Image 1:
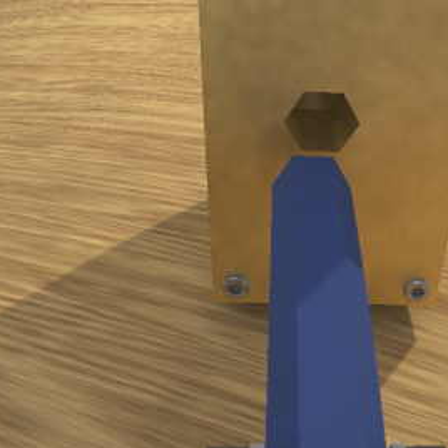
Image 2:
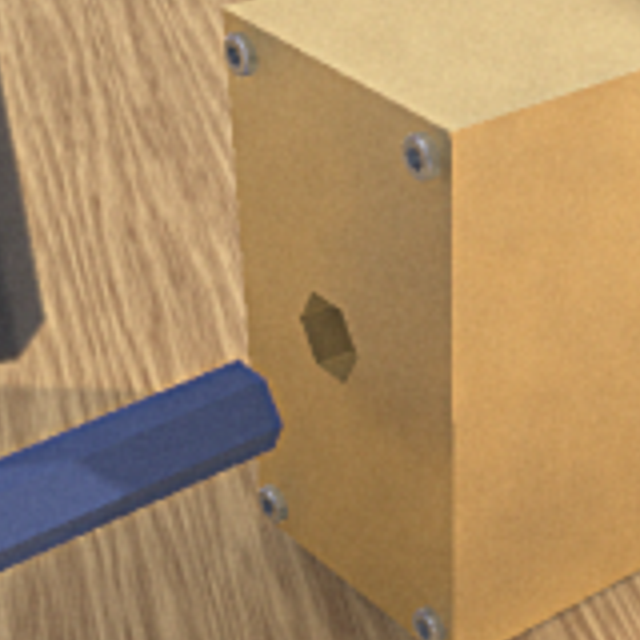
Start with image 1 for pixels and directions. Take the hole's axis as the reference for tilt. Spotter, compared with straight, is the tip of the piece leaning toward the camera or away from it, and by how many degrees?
Toward the camera, 2.5°

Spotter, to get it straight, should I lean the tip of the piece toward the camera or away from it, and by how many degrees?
Away from the camera, 2.5°

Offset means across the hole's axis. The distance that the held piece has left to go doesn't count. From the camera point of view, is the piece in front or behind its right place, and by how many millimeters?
Behind, 8 mm

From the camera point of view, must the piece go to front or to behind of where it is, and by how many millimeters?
To front, 8 mm

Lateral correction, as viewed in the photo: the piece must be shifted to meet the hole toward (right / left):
Right

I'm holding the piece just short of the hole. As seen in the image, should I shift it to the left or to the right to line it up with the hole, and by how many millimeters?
To the right, 4 mm

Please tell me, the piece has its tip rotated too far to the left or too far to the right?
Too far to the right.

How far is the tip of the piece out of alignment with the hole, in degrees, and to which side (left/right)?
2.1 degrees, right

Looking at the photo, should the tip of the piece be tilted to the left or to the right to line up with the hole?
To the left.
